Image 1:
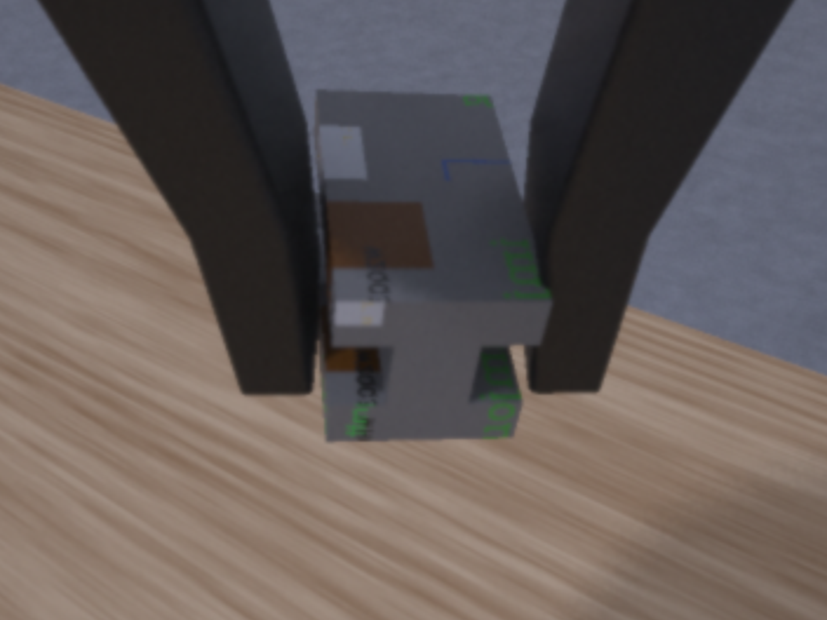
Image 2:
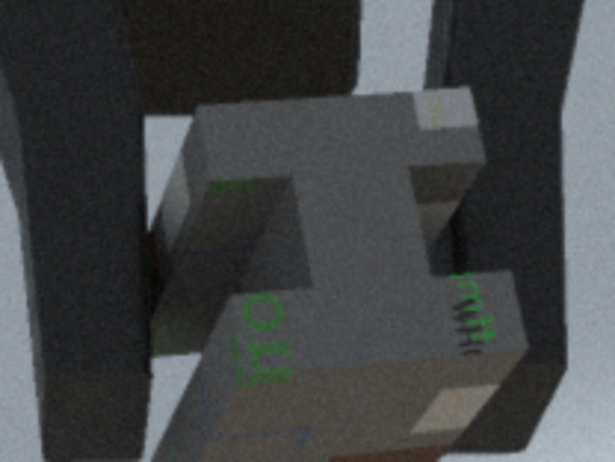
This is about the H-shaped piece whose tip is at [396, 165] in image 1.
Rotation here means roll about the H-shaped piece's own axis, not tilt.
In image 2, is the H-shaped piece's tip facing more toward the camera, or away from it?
Toward
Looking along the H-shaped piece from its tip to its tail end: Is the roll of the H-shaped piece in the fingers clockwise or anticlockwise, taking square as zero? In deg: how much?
7° anticlockwise
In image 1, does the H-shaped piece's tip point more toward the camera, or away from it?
Away
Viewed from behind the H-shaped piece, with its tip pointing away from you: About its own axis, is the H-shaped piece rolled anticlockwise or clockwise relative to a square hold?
Clockwise
